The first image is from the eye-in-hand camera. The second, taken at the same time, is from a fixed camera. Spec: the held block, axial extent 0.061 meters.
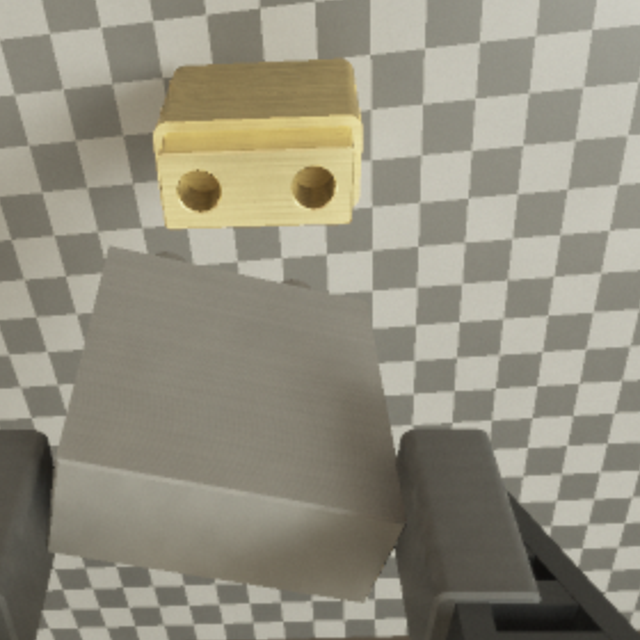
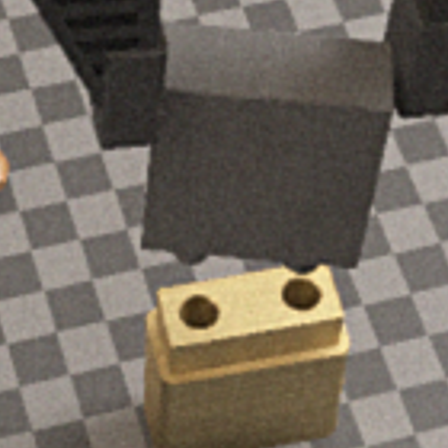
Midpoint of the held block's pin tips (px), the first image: (230, 284)
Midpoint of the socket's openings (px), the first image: (256, 190)
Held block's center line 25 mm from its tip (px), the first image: (227, 368)
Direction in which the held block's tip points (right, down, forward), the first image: [0.01, -0.69, 0.72]
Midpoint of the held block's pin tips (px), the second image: (245, 255)
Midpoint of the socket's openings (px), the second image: (250, 302)
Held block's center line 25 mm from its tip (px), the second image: (257, 181)
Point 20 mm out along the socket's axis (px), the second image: (255, 249)
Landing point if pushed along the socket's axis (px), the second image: (239, 326)
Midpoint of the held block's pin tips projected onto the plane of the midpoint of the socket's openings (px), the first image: (238, 217)
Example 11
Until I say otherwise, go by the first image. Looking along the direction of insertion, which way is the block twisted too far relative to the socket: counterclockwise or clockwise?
clockwise
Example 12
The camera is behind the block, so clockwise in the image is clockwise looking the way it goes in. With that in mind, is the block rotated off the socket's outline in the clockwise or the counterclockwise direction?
It's rotated off in the clockwise direction.
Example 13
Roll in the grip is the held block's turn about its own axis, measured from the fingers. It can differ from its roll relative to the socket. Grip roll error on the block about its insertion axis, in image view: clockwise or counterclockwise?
clockwise
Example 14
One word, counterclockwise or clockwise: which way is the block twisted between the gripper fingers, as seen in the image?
clockwise
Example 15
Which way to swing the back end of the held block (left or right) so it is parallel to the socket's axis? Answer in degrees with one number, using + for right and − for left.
-2
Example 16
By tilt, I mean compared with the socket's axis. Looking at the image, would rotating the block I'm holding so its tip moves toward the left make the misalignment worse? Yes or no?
Yes
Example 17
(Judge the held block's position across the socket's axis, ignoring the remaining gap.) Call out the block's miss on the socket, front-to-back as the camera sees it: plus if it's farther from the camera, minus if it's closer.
+6 mm
